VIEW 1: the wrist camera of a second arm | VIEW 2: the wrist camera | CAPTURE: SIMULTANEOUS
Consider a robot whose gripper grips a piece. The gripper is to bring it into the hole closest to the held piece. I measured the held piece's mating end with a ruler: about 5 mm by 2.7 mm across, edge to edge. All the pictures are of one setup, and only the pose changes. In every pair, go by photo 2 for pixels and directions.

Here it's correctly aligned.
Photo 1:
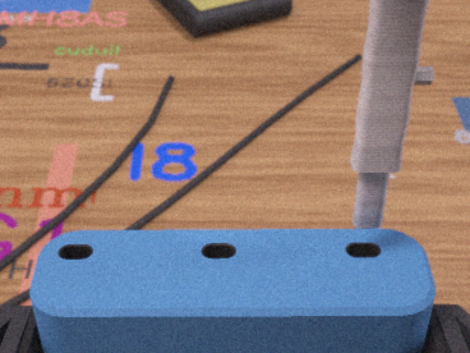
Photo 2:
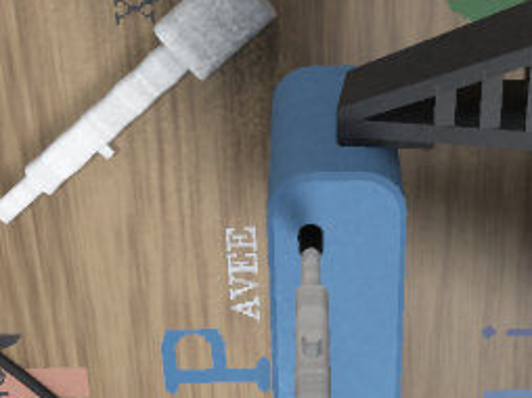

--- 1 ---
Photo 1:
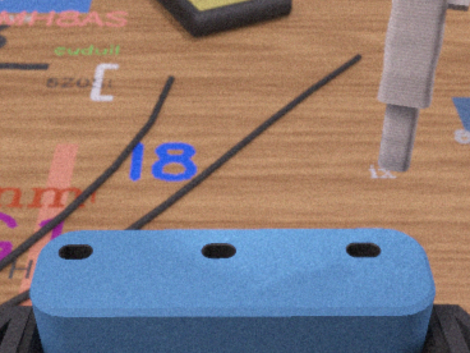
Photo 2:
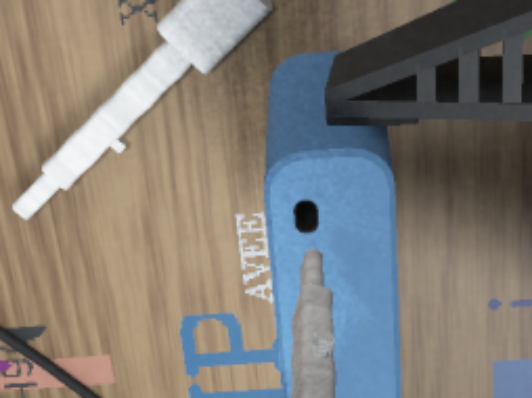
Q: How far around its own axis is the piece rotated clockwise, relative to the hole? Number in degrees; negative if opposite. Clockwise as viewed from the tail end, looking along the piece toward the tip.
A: +17

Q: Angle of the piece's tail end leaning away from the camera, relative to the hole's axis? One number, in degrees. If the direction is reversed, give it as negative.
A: 0

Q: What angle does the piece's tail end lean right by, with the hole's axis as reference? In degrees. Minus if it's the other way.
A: 0

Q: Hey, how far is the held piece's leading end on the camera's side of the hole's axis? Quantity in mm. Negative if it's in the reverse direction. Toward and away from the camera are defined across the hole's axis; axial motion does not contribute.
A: +2.8
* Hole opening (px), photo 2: [306, 216]
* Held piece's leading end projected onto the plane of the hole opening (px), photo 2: [310, 201]

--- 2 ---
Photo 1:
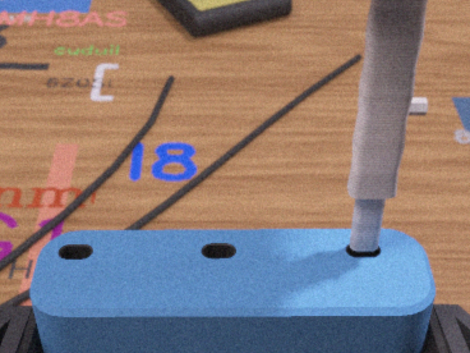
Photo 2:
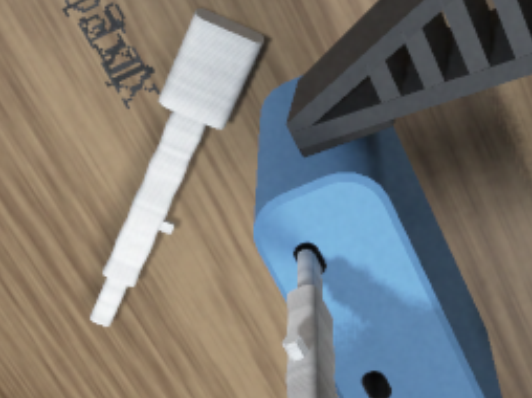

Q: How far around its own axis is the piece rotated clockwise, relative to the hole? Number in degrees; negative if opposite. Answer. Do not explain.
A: 0

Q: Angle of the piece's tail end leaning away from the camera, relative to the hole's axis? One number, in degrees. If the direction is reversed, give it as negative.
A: 0

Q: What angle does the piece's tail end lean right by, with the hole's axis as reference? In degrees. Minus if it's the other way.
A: 0

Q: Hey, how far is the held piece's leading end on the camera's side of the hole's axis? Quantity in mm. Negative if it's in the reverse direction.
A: -0.1
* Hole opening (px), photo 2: [309, 260]
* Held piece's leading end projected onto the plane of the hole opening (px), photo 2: [309, 260]

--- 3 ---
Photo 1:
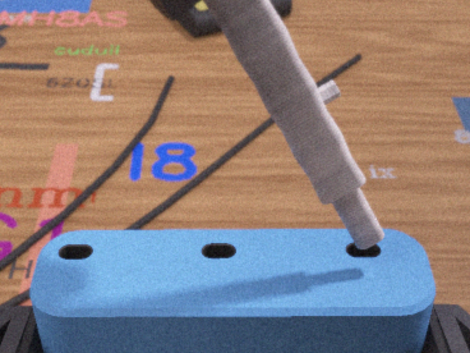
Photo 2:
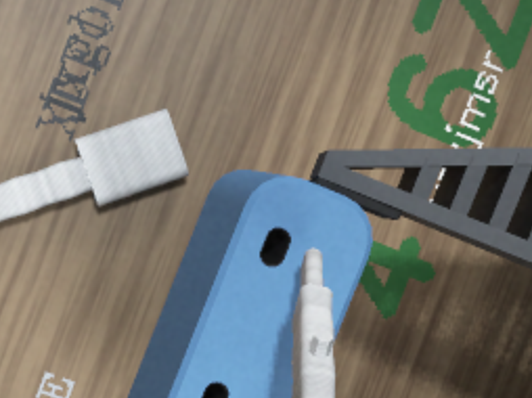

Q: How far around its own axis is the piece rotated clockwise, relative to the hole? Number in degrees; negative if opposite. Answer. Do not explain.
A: -13

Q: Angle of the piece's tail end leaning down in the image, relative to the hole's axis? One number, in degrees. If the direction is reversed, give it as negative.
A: +25

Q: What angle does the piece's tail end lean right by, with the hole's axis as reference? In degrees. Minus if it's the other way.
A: -11

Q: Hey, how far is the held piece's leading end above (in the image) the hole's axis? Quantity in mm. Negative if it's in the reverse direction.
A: -1.8
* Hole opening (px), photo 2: [275, 247]
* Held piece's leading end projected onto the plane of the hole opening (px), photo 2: [302, 258]

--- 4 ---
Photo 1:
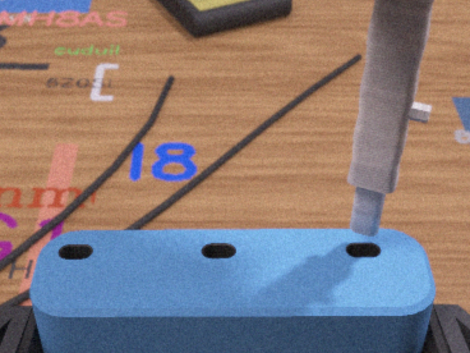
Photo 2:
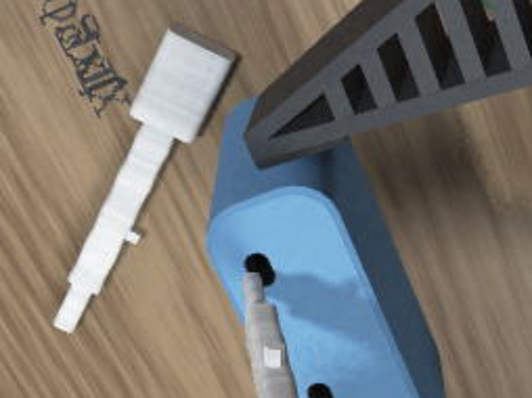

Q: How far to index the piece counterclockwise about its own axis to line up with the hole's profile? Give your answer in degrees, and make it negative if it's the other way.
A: +21

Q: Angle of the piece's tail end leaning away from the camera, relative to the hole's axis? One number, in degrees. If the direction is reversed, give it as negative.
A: -3

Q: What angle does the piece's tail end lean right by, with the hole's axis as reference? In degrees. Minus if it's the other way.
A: +8

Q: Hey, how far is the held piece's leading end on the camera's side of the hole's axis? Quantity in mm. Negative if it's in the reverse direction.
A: -0.6
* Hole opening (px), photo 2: [259, 270]
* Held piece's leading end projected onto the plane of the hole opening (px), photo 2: [253, 273]
